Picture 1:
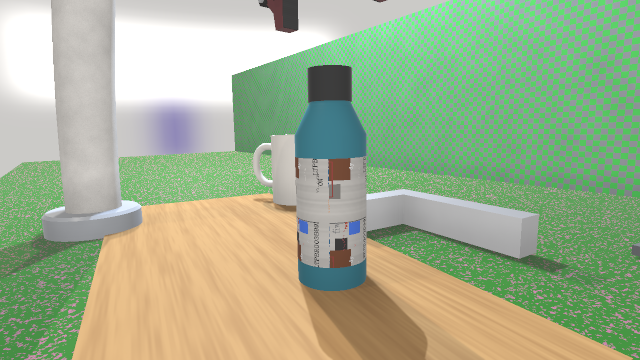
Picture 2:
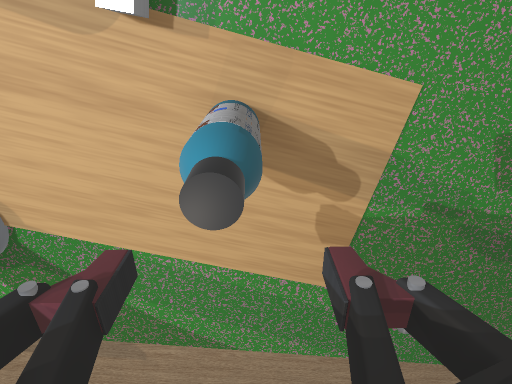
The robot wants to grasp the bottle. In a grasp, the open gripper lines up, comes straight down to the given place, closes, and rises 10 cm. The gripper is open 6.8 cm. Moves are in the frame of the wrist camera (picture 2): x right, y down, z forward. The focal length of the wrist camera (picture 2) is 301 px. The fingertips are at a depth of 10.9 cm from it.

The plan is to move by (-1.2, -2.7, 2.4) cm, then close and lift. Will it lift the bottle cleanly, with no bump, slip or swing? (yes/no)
yes

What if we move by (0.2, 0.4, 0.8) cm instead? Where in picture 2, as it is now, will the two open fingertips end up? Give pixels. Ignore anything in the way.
(149, 267) and (324, 264)

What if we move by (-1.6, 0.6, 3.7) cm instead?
(132, 256) and (272, 254)
